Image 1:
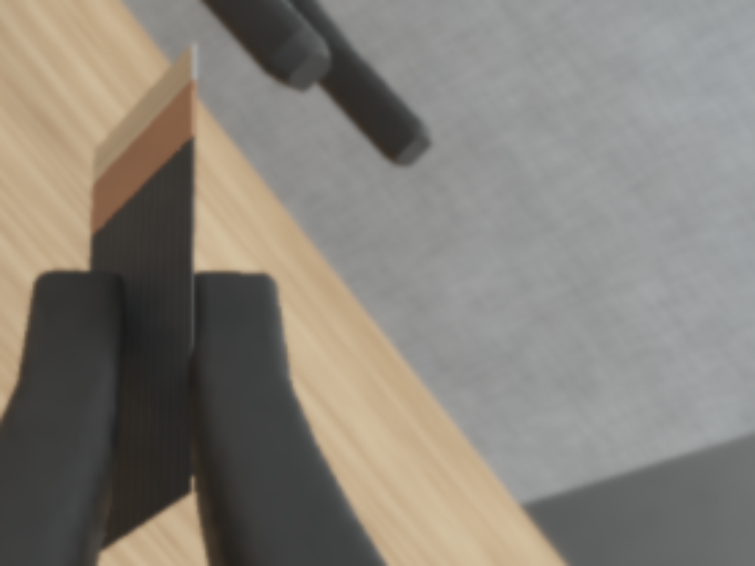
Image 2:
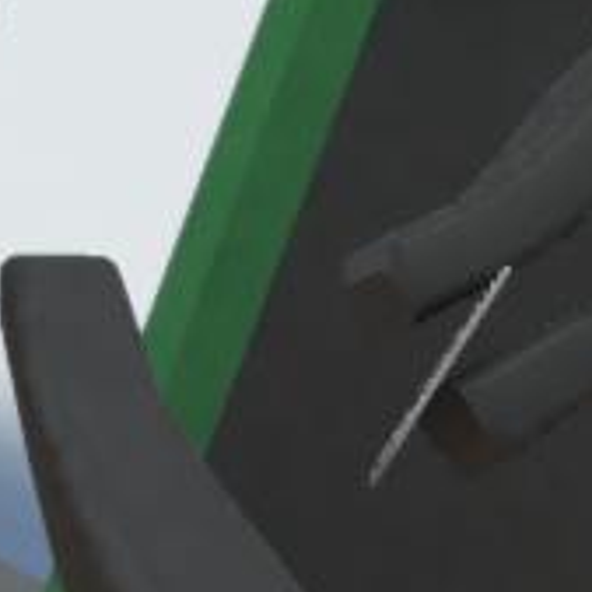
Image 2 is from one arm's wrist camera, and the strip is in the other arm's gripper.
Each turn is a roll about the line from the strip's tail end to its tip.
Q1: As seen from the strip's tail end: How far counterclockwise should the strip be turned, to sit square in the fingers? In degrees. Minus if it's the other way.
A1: 30

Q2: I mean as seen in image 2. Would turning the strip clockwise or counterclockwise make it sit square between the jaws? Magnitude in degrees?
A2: clockwise, 30 deg

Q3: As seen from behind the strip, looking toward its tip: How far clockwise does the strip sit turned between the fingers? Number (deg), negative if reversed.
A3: 30
